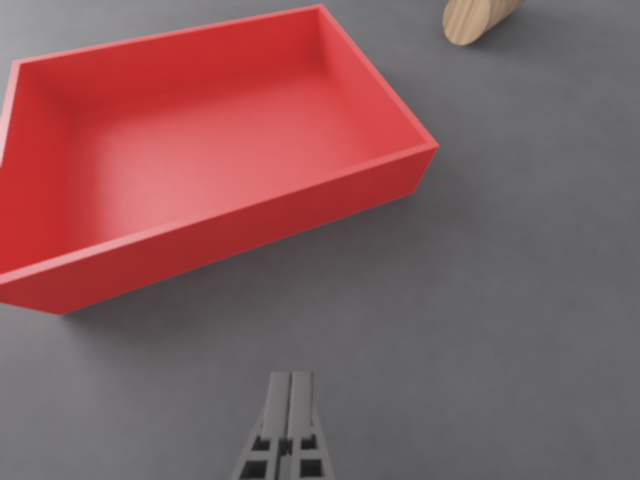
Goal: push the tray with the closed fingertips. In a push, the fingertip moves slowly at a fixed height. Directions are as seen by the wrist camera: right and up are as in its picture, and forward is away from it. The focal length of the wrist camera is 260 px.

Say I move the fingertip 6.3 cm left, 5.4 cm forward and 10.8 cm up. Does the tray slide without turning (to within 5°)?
No.
